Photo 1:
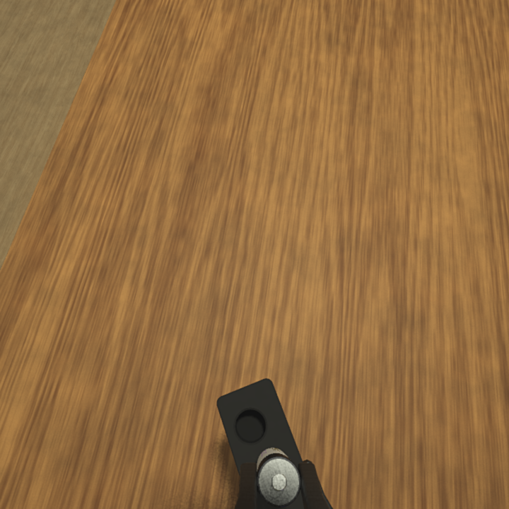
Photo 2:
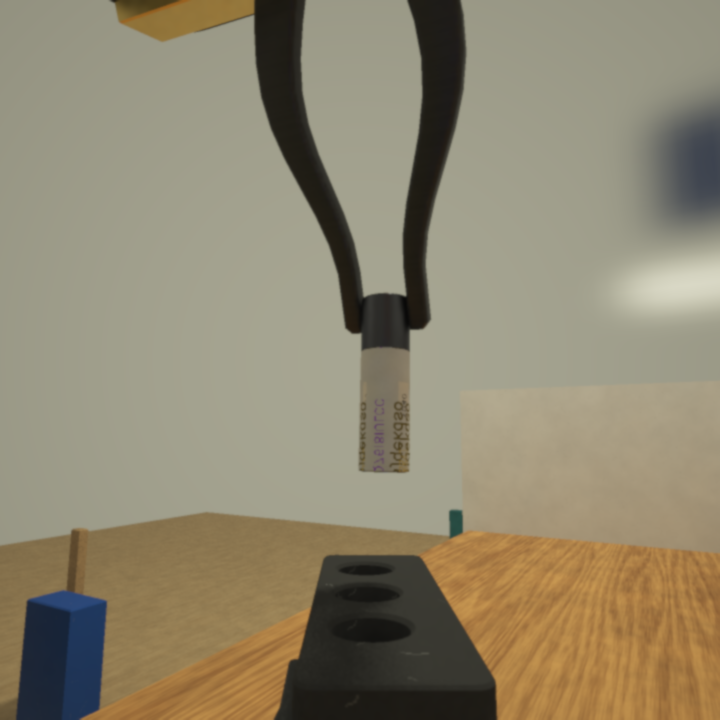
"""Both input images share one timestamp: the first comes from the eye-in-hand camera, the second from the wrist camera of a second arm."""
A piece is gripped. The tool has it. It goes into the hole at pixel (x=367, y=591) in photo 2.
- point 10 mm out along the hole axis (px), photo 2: (367, 550)
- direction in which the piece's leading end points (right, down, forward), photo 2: [-0.02, 0.98, -0.19]
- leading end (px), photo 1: (272, 465)
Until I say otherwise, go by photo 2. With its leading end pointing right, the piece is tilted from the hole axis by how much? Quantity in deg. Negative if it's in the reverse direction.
-1
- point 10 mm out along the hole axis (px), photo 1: (268, 481)
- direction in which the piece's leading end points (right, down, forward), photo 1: [0.01, 0.42, 0.91]
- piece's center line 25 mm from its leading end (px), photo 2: (385, 383)
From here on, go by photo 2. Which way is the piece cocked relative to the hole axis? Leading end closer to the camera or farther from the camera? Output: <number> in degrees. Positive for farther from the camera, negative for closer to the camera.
-2
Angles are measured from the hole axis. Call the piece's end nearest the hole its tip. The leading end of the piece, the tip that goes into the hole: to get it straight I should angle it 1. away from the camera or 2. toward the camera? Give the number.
1
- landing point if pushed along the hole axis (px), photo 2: (384, 583)
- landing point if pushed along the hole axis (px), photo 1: (270, 457)
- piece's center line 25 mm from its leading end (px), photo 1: (275, 472)
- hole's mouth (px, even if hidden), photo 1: (268, 478)
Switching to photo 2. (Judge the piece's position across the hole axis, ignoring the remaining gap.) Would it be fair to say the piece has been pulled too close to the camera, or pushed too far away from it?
pushed
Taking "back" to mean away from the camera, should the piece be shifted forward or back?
forward
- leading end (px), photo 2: (383, 472)
